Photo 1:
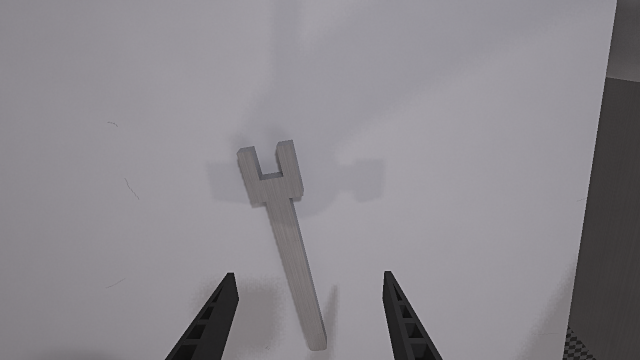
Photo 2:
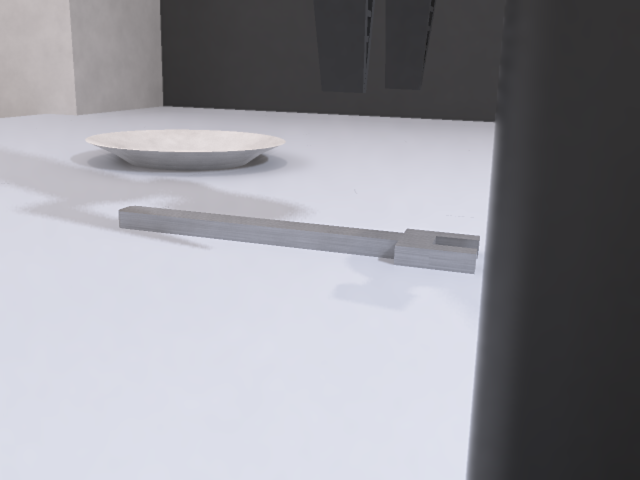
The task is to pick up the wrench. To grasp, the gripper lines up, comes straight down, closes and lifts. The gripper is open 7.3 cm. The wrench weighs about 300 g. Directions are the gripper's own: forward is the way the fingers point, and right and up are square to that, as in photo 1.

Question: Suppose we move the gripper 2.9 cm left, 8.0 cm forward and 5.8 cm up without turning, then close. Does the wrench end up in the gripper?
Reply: No
